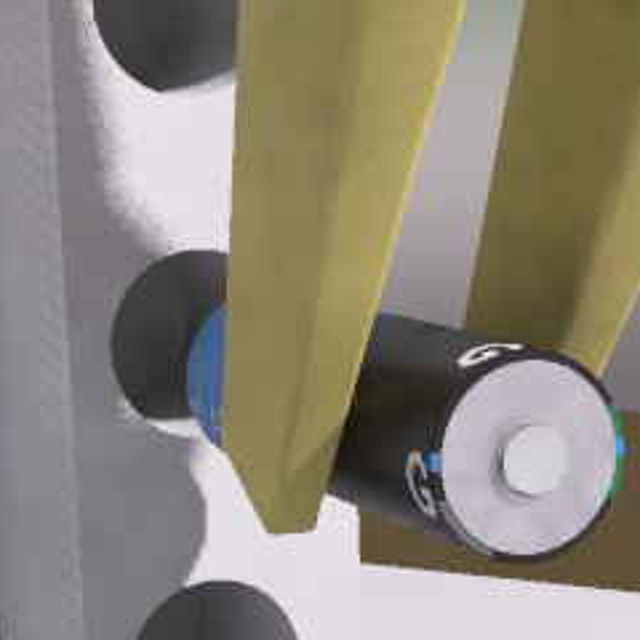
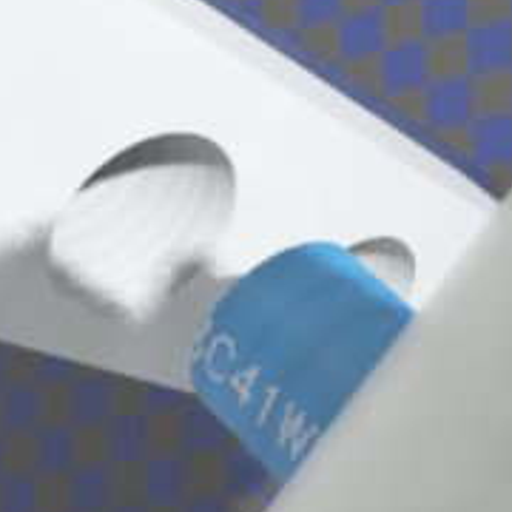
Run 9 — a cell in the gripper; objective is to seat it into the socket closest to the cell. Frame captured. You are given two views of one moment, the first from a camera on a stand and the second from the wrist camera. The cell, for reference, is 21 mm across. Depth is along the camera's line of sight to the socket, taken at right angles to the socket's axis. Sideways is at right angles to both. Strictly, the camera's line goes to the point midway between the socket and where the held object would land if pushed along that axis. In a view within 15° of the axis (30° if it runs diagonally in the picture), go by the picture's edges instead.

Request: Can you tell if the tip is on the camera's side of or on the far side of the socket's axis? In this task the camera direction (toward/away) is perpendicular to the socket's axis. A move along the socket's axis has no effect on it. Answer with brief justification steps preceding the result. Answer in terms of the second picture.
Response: The second picture: tip at [275, 325], socket at [146, 227]
The first picture: tip at [269, 376], socket at [201, 344]
Let g be the gap along the axis, d the offset away from the second picture's camera, and s the offset downward in the second picture
s ≈ -1.8 mm
In the second picture it looks 15.7 mm out along the axis: 0.77 g + 0.63 d = 15.7
In the first picture it looks 1.4 mm across the axis (down is positive): 1.0 d + 0.09 s = 1.4
Solving: g = 19.1 mm, d = 1.6 mm
=> far side
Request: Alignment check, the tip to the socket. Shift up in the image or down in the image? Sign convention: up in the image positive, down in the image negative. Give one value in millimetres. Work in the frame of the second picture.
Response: -1.8
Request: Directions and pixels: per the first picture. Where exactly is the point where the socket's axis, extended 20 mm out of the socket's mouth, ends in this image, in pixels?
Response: [261, 361]
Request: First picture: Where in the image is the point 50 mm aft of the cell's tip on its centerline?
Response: [444, 431]
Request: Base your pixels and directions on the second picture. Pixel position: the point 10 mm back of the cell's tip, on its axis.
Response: [337, 385]
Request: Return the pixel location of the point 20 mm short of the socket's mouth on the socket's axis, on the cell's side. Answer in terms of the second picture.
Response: [262, 337]
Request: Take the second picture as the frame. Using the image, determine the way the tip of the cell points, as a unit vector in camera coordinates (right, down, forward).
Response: [-0.67, -0.60, 0.44]
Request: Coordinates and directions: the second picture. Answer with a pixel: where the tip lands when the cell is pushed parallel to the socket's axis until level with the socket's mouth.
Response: [165, 222]
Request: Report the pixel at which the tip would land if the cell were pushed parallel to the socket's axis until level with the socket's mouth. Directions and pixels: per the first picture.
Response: [212, 359]
